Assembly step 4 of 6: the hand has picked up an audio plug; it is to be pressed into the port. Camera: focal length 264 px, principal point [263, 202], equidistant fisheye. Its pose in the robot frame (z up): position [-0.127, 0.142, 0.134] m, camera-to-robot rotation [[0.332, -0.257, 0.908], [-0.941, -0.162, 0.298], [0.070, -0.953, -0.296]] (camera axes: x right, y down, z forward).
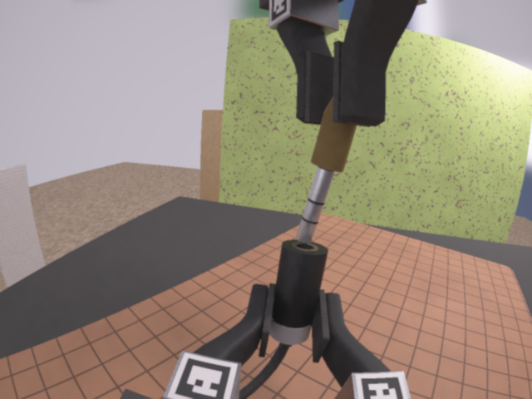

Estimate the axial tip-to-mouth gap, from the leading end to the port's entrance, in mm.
1.2 mm

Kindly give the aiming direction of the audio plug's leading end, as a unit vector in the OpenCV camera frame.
[-0.23, 0.91, 0.33]

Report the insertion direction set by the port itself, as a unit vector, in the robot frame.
[-0.16, 0.00, -0.99]

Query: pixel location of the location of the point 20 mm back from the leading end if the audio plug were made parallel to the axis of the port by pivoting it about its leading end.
[310, 189]

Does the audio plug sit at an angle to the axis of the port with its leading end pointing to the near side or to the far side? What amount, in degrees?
far side, 10 degrees

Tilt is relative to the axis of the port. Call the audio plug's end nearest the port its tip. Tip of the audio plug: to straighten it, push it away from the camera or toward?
Toward

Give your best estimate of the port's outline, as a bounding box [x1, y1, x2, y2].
[296, 243, 314, 249]

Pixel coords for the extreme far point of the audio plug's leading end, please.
[303, 238]

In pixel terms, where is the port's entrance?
[305, 246]

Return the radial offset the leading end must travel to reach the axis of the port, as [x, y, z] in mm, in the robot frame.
[-2.5, -1.5, 0.4]

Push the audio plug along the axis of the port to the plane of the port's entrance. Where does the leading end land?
[302, 244]

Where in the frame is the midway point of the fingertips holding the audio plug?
[337, 124]

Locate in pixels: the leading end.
[303, 241]

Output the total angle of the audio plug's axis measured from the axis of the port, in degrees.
13 degrees
